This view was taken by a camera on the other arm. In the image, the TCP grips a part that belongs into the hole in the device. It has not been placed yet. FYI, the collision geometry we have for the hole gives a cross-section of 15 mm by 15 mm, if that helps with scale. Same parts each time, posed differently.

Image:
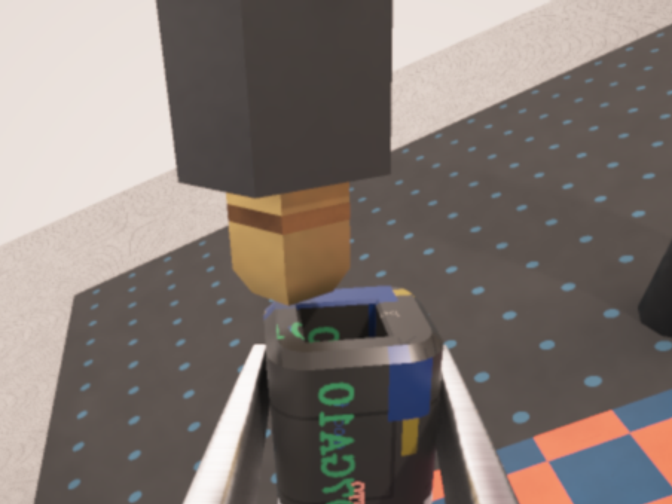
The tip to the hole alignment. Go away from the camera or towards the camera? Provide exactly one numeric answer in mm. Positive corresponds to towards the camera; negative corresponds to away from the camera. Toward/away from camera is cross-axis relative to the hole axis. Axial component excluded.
-0.2
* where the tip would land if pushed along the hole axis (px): [294, 321]

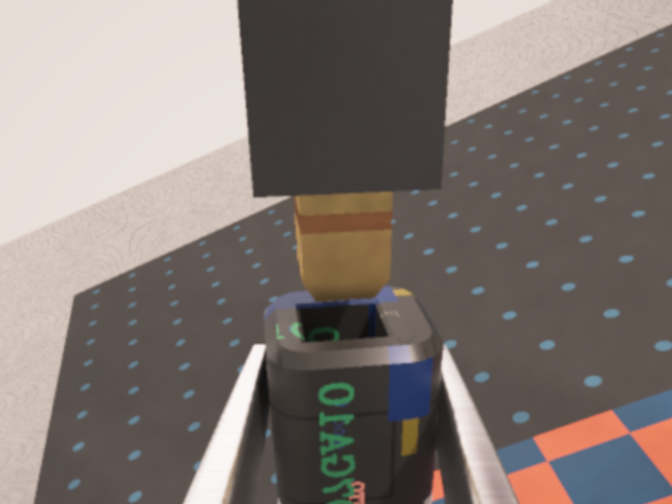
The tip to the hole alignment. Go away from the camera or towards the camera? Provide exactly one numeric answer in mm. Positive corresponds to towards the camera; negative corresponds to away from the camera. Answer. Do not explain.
0.0
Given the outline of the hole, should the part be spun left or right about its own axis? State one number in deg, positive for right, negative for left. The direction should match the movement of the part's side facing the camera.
0
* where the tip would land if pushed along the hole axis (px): [342, 319]

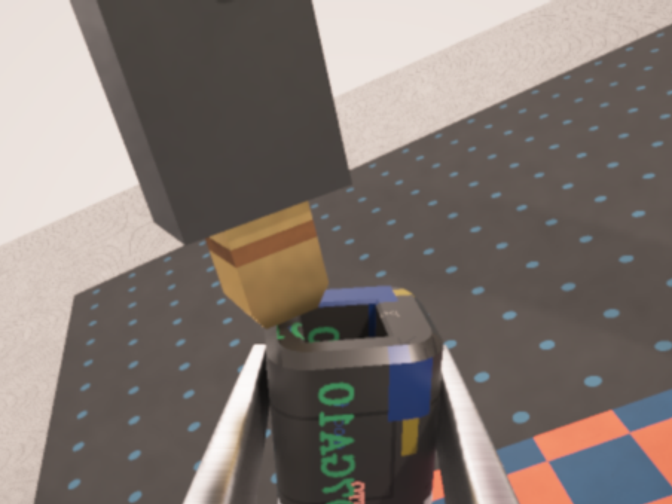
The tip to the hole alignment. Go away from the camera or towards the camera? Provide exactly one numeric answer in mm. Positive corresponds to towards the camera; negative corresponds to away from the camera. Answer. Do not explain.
-0.4
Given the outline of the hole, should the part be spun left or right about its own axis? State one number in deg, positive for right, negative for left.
-21
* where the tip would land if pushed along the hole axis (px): [282, 322]

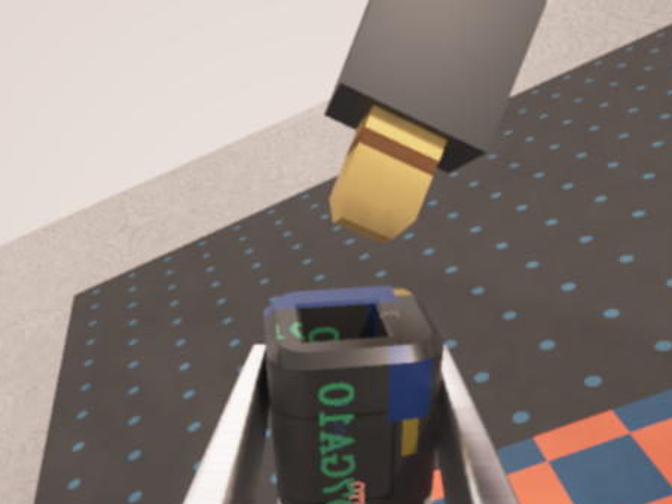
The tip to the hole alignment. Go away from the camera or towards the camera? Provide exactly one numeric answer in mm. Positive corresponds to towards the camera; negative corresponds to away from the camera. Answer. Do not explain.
11.9
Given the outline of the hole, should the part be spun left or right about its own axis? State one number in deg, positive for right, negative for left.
2
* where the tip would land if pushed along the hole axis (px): [361, 293]

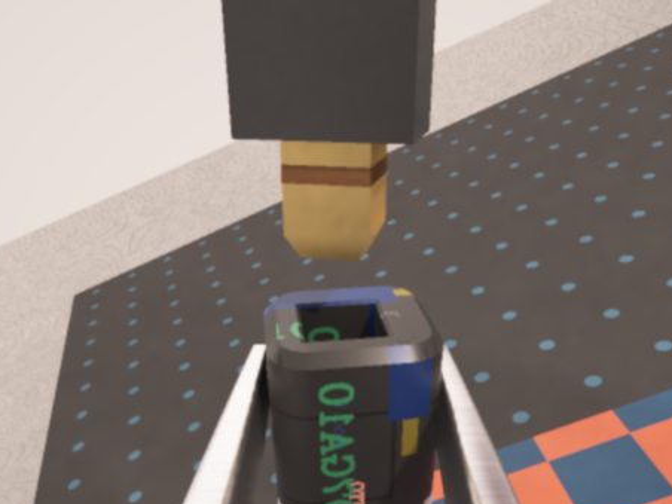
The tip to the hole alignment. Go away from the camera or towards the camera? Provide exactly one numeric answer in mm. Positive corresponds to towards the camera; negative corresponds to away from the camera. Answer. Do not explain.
2.8
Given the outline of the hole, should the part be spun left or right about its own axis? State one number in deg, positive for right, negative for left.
21
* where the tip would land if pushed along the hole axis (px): [338, 312]

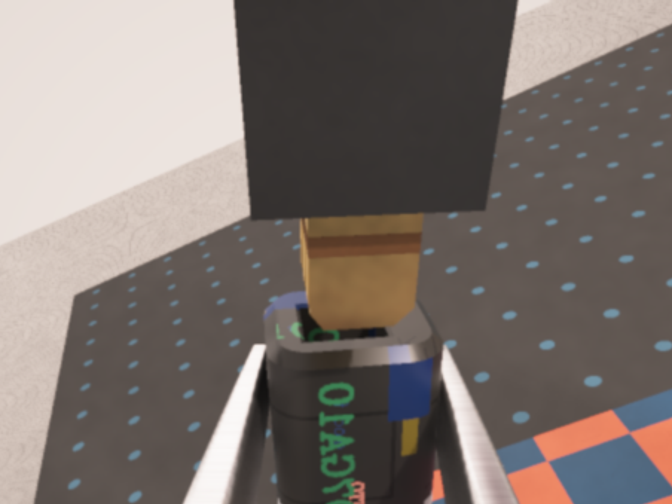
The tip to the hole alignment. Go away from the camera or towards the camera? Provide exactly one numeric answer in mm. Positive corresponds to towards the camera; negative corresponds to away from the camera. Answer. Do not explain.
-18.0
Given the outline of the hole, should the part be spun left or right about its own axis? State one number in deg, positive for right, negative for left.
0
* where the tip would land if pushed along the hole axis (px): [354, 368]

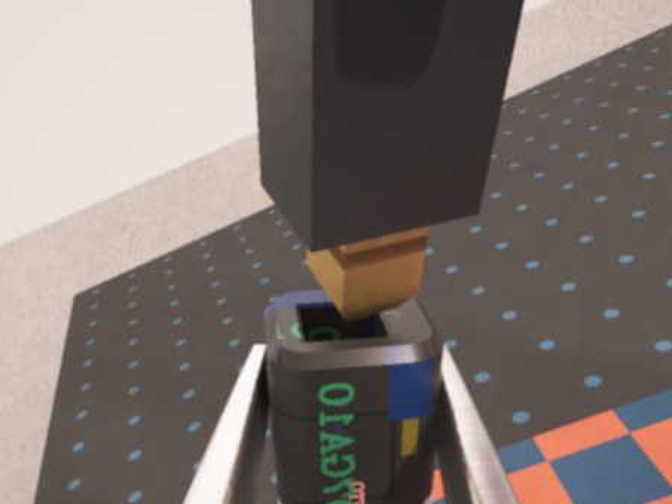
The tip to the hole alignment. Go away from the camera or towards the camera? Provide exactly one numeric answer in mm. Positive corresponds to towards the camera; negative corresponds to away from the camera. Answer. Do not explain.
0.0
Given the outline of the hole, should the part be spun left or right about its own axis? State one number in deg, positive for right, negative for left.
-18
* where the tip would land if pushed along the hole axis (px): [360, 319]

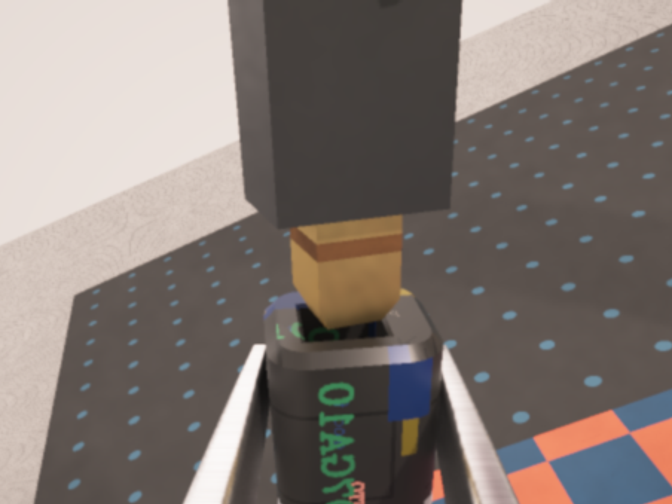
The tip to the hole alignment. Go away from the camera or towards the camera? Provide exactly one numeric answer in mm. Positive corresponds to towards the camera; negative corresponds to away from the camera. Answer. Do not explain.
-1.8
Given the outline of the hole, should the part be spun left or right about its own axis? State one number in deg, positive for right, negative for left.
-14
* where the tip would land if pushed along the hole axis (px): [345, 323]
